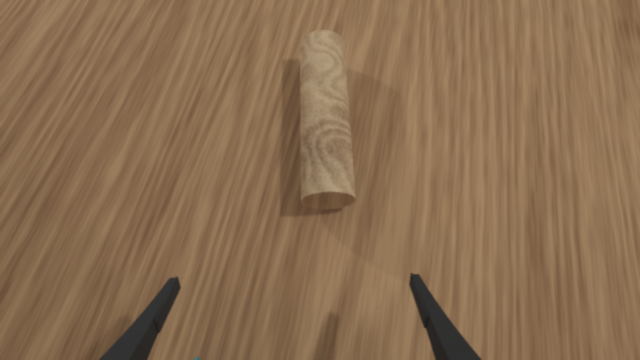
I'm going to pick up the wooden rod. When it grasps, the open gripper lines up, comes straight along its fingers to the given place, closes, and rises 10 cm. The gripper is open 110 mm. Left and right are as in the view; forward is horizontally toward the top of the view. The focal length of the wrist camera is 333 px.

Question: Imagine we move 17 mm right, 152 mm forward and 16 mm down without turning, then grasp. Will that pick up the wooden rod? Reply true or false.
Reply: false

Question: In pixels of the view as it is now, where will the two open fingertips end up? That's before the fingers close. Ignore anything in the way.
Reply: (247, 55) and (405, 54)

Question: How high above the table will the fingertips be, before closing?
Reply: 44 mm

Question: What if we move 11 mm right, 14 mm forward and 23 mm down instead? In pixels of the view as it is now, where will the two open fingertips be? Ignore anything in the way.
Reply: (218, 260) and (415, 257)

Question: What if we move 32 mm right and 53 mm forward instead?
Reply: (255, 179) and (458, 177)

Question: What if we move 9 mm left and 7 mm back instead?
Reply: (158, 296) and (393, 292)

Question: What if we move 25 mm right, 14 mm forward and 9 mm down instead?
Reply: (238, 256) and (449, 253)

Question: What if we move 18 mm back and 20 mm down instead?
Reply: (189, 321) and (403, 317)

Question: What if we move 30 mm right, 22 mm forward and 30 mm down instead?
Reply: (256, 247) and (443, 245)

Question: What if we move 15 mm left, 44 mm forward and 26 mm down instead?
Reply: (182, 209) and (366, 207)
